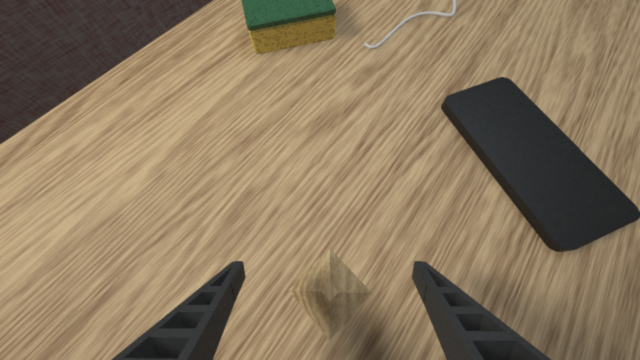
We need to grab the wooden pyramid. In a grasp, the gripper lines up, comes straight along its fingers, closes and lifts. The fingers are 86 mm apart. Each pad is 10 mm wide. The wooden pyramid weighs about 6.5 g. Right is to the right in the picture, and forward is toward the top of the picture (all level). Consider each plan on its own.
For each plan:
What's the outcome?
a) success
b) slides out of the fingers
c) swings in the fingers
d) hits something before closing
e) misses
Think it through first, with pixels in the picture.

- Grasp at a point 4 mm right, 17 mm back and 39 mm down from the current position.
Open fingertips: (266, 302) and (403, 302)
Their height above the table: 9 mm
Way in: clear.
The fingers overlap it by 6 mm from their tips.
They meet a corner or a slope.
That's too steep for friction to hold.
Answer: b

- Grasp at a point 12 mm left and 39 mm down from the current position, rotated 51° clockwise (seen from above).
Open fingertips: (273, 223) and (353, 332)
Their height above the table: 8 mm
Way in: clear.
The fingers overlap it by 7 mm from their tips.
They meet a corner or a slope.
That's too steep for friction to hold.
Answer: b
